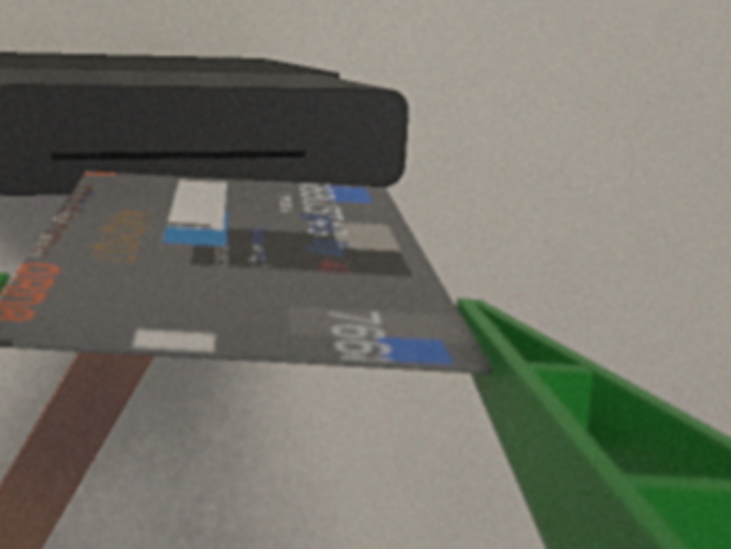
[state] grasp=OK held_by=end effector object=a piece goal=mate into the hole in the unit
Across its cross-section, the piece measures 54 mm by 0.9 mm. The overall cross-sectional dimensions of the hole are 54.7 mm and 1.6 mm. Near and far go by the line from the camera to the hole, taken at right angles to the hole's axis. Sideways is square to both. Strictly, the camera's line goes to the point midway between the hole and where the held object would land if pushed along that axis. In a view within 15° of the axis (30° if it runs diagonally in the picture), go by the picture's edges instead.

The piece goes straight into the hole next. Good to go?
Not yet. Swing the piece's tail end 11 degrees toward the top of the picture and 18 degrees to the far side, pivoting on its tip. Then push it straight in.
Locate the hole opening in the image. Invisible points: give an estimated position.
(183, 155)
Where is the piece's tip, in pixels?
(236, 182)
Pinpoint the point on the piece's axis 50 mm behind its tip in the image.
(233, 259)
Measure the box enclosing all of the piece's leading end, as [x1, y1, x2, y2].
[94, 172, 378, 192]
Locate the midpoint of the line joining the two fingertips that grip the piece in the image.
(231, 304)
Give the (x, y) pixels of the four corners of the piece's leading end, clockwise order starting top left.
(94, 172), (378, 187), (378, 192), (94, 177)
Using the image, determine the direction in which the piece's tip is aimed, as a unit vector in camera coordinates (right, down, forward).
[0.01, -0.12, 0.99]
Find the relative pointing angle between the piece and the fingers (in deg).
0 degrees
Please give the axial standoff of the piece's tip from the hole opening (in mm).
30.3 mm
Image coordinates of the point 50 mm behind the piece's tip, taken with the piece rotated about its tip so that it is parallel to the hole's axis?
(364, 246)
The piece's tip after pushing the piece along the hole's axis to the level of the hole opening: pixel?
(184, 156)
